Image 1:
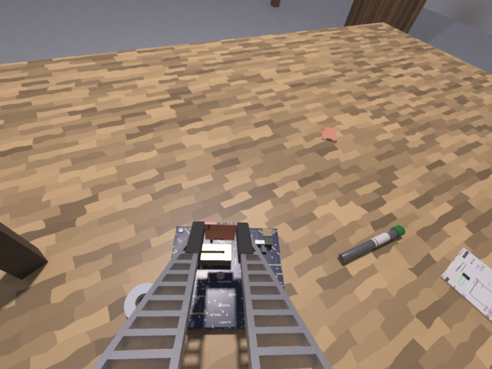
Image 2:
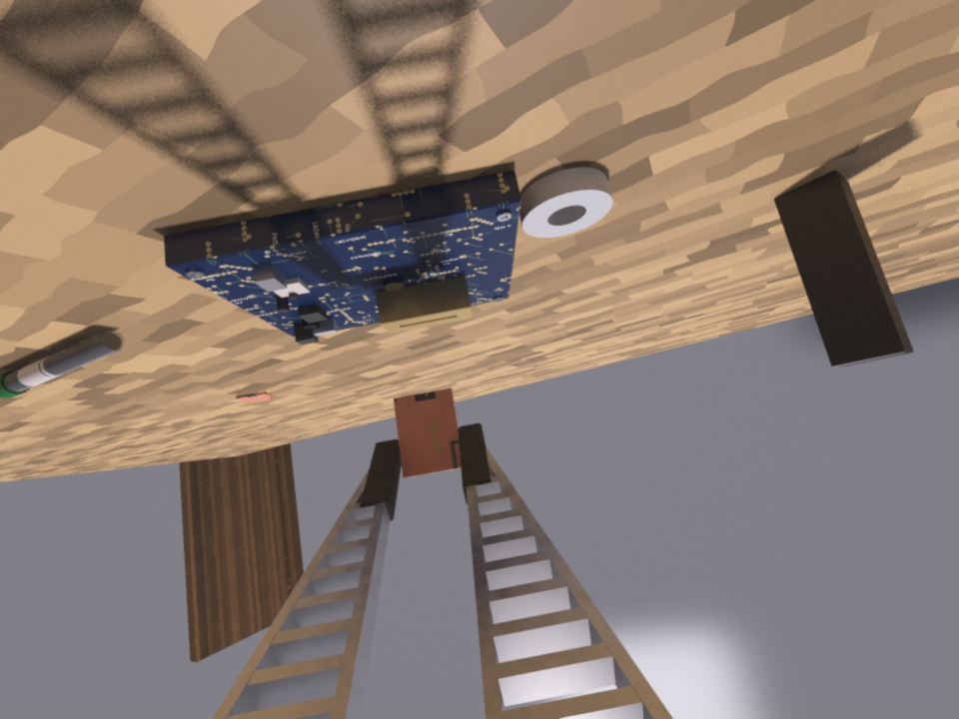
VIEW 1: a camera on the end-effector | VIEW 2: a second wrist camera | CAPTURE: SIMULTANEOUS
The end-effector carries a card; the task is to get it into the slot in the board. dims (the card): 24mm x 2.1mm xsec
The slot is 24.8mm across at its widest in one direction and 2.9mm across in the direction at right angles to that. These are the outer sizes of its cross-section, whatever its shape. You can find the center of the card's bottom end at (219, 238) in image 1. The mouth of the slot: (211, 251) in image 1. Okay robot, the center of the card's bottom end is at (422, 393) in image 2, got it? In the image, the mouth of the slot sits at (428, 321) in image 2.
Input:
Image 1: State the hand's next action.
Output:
Tilt the card's tail end 5° away from the camera, pivoting on its leading end. Shift the card 7 mm left and 1 mm away from the camera. Then push it straight in.
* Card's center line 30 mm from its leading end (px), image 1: (220, 224)
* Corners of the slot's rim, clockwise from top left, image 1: (198, 250), (224, 250), (224, 253), (198, 253)
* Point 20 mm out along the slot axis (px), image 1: (211, 243)
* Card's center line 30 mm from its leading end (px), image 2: (433, 467)
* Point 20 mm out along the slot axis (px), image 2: (436, 367)
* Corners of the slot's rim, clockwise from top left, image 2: (398, 325), (456, 314), (457, 316), (400, 327)
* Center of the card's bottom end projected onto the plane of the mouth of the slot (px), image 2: (411, 324)
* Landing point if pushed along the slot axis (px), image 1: (219, 252)
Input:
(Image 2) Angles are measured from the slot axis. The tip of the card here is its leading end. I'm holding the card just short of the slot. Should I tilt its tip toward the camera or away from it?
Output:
Toward the camera.
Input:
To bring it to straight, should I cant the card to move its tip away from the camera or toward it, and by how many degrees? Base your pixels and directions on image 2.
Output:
Tip toward the camera, 5°
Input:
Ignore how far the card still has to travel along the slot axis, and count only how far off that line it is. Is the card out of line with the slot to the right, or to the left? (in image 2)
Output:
left
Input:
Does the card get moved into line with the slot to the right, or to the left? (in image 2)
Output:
right
